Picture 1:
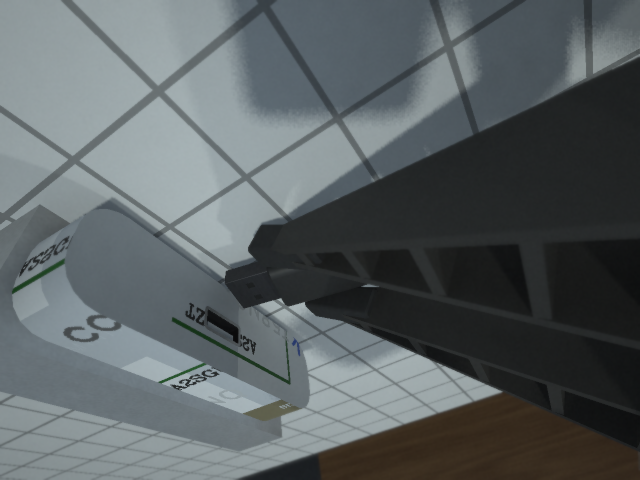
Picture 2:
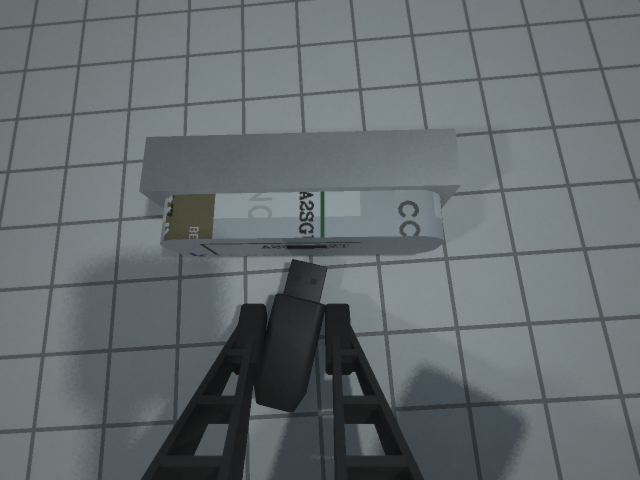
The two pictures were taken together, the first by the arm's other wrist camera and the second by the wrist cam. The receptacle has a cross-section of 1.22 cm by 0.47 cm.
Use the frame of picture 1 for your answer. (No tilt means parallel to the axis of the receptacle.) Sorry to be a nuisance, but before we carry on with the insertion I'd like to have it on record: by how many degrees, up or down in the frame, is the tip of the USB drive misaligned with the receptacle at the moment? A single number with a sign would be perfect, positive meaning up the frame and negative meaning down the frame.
+8°
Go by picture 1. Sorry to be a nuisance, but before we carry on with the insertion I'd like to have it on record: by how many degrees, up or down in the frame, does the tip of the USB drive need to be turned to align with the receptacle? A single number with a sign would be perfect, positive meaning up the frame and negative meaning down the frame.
-8°
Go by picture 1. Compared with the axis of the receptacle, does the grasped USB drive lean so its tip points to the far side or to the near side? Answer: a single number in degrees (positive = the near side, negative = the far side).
10
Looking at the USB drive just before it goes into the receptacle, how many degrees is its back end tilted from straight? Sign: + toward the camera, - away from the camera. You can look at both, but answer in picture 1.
-10°
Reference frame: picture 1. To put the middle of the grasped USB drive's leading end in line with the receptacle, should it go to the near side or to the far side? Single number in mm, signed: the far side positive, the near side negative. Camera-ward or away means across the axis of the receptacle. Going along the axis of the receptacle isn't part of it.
-6.1
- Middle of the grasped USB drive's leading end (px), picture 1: [234, 290]
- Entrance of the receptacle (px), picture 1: [223, 327]
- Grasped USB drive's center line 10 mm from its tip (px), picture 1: [269, 280]
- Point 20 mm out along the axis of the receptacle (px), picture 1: [290, 297]
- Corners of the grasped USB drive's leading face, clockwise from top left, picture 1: [225, 270], [243, 296], [243, 309], [224, 283]
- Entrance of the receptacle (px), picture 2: [306, 247]
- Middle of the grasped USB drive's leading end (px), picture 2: [309, 263]
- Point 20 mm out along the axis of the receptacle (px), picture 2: [306, 313]
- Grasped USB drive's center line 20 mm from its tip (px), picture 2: [295, 324]
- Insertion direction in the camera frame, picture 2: [0.00, -0.97, 0.25]
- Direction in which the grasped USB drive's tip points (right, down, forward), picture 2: [0.23, -0.95, 0.23]
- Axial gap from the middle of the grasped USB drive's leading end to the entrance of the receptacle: 3.5 mm
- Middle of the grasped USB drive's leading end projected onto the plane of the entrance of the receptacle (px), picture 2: [310, 253]
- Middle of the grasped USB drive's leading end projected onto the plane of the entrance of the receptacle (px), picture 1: [224, 295]
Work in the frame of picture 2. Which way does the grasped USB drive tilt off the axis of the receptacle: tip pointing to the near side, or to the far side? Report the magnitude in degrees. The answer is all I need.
1° to the near side
